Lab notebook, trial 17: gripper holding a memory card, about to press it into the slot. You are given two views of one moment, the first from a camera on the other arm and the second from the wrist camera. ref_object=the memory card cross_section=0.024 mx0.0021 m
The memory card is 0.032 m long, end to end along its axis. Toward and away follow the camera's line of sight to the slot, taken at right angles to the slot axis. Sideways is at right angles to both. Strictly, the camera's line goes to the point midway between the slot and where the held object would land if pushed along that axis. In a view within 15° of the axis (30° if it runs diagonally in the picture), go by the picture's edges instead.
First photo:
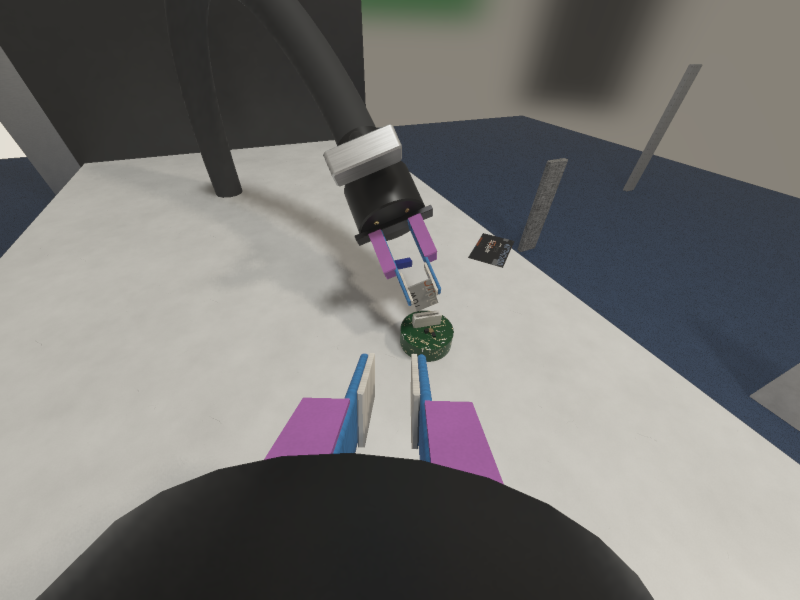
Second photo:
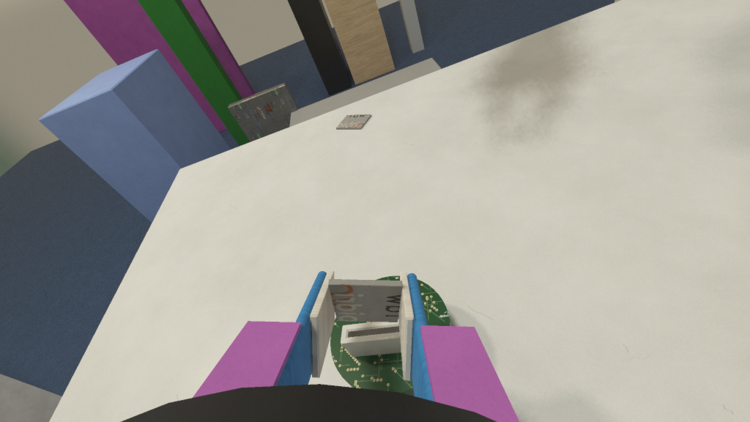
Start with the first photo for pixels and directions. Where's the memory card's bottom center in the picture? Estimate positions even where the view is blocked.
[427, 306]
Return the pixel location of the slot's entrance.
[427, 314]
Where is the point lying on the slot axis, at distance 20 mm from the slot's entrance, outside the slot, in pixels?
[429, 300]
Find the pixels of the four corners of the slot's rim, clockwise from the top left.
[415, 315], [437, 312], [438, 313], [416, 317]
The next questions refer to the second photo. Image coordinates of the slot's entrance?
[374, 330]
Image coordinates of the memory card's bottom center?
[367, 319]
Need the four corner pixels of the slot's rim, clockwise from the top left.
[347, 330], [402, 324], [402, 330], [347, 336]
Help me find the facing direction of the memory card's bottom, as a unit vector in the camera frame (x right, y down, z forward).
[0.00, 0.62, 0.78]
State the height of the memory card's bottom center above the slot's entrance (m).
0.0111
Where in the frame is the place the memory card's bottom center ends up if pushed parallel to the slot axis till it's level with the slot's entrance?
[376, 331]
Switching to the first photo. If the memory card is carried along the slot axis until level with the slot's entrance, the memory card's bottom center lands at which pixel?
[426, 314]
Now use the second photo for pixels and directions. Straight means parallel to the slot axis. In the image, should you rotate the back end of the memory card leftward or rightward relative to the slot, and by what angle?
Leftward, 11°
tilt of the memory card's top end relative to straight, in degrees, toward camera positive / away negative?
+16°
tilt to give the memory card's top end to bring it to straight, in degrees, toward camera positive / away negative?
-16°
